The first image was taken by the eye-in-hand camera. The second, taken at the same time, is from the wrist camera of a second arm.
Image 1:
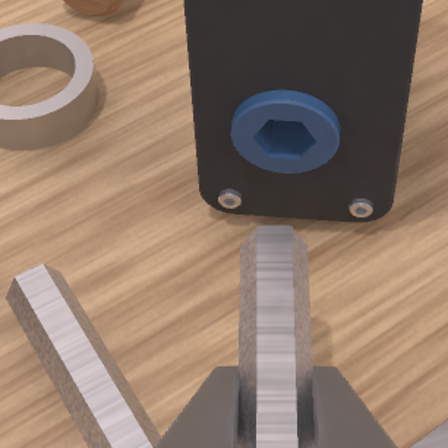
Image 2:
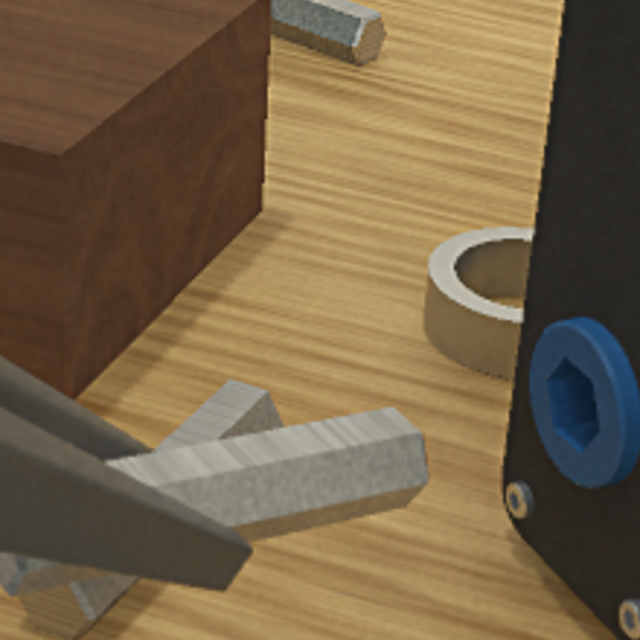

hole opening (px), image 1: [284, 139]
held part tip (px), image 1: [273, 242]
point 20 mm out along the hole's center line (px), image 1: [273, 240]
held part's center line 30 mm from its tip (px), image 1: [276, 417]
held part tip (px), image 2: [404, 456]
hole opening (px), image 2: [572, 405]
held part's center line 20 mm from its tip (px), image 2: [226, 493]
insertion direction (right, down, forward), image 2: [0.87, -0.21, 0.45]
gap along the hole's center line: 19 mm
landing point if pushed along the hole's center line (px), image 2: [570, 417]
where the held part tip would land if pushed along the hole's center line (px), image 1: [284, 145]
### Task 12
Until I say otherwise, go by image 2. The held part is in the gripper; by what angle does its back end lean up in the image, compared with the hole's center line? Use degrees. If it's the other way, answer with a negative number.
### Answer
1
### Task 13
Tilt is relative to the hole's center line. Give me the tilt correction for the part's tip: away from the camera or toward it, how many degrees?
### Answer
Toward the camera, 8°
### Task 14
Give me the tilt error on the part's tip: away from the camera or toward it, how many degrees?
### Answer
Away from the camera, 8°
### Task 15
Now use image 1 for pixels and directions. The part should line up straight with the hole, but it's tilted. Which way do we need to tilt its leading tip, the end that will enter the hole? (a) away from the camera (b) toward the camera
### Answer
b
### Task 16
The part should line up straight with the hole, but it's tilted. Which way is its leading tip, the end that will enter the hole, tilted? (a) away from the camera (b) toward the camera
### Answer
a
